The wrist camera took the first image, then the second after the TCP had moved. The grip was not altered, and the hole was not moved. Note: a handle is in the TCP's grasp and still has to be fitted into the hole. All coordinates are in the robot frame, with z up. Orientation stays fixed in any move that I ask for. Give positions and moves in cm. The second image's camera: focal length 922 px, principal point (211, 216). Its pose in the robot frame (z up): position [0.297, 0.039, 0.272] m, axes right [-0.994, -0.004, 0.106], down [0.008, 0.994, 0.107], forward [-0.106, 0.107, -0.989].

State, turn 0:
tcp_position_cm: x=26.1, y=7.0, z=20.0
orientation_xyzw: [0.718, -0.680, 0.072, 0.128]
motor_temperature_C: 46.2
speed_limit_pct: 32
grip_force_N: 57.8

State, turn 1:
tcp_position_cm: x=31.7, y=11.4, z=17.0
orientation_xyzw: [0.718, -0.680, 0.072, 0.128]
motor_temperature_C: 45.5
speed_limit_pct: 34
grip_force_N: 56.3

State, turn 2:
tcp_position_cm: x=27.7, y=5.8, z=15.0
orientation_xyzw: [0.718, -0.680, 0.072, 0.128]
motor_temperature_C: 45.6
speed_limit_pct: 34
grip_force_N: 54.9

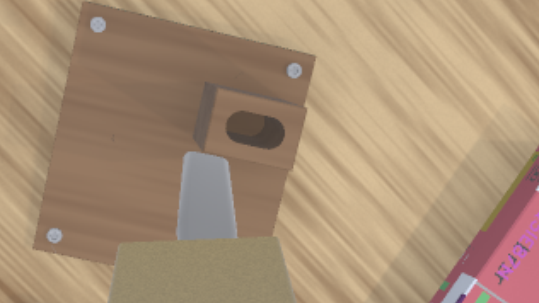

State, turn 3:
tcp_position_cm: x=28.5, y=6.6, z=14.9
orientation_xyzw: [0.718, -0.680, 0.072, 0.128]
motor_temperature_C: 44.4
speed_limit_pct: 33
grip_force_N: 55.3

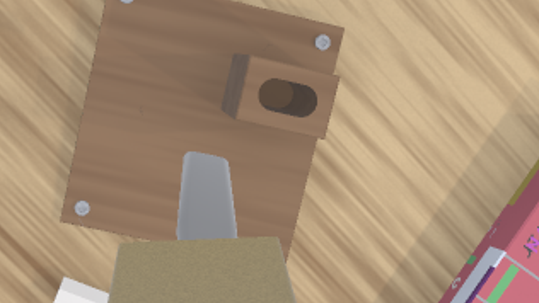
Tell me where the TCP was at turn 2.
x=27.7, y=5.8, z=15.0

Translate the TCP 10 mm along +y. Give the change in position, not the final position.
x=0.0, y=1.0, z=0.0
